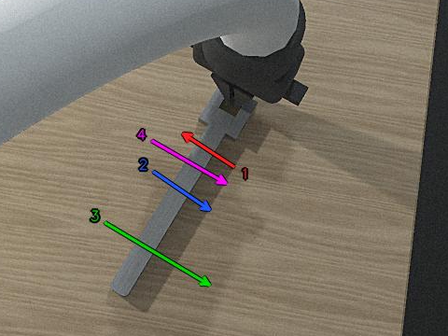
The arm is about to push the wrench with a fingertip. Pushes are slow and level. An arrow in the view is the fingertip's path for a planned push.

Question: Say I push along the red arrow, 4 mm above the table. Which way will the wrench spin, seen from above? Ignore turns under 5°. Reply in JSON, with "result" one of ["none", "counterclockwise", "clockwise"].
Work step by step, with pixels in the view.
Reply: The push goes from (233, 166) to (183, 133).
In the view, it goes mostly left.
The center of mass is at (185, 181).
The push's line passes above the center of mass.
Pushing left, above the center of mass, turns it counterclockwise.
Answer: {"result": "counterclockwise"}
